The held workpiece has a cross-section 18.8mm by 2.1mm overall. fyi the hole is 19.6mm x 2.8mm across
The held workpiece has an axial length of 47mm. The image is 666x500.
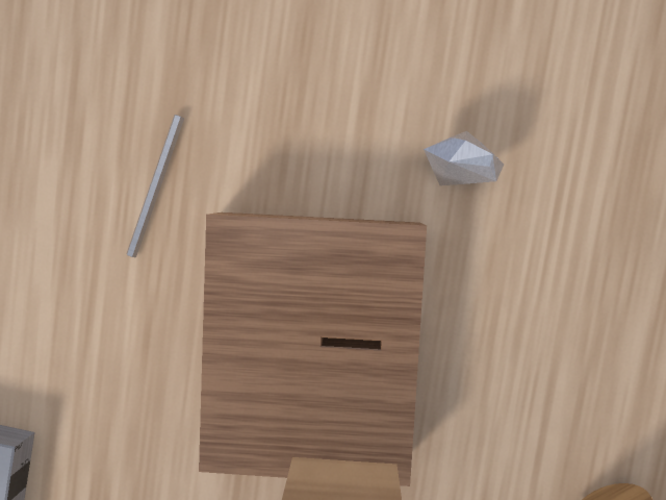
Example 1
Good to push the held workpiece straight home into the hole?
Yes. It's lined up and straight, so guide it straight in.
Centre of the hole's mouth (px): (351, 343)
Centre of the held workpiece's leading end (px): (344, 465)
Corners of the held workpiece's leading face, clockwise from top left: (292, 456), (396, 463), (396, 474), (292, 467)
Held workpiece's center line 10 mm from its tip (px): (342, 493)
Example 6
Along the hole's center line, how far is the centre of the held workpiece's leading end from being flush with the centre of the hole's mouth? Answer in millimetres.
Hard to tell when looking along the axis: probably 85 to 106 mm. A side view would settle it.
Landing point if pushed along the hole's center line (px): (350, 343)
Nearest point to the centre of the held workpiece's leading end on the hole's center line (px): (345, 465)
